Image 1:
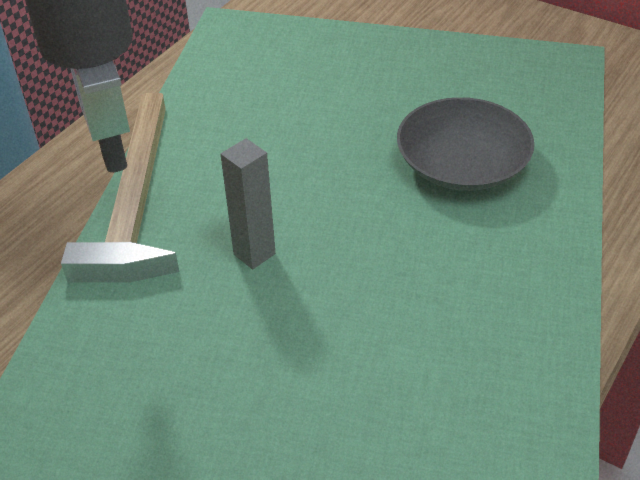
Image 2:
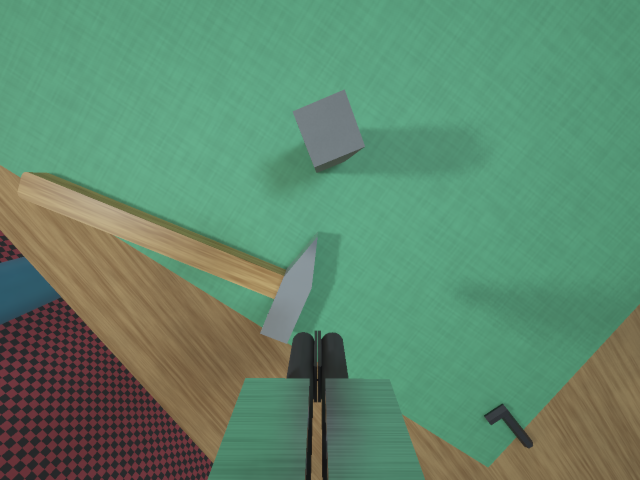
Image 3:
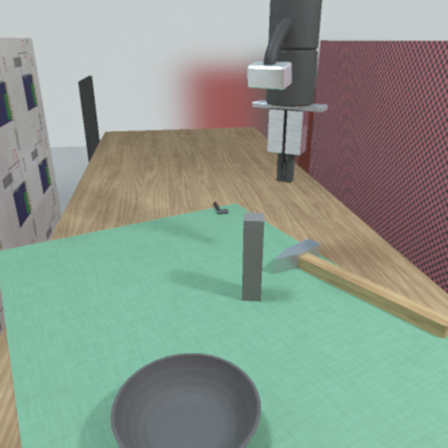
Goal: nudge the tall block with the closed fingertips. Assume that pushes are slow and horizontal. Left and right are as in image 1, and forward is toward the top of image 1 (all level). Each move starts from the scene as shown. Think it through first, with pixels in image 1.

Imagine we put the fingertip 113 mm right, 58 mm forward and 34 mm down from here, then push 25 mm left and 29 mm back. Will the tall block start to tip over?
Center of mass: (249, 206)
Path: (274, 145) to (242, 169)
The push is 99 mm up, and the edge of the base is 13 mm past the center of mass.
Tipping takes table friction over about 0.1, and most tables have more.
Answer: Yes.

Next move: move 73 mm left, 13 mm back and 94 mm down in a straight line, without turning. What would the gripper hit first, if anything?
Path of the gripper's tip: (115, 163) to (43, 264)
Height above the table: 132 mm to 38 mm
Nothing is in the way.
Answer: Nothing
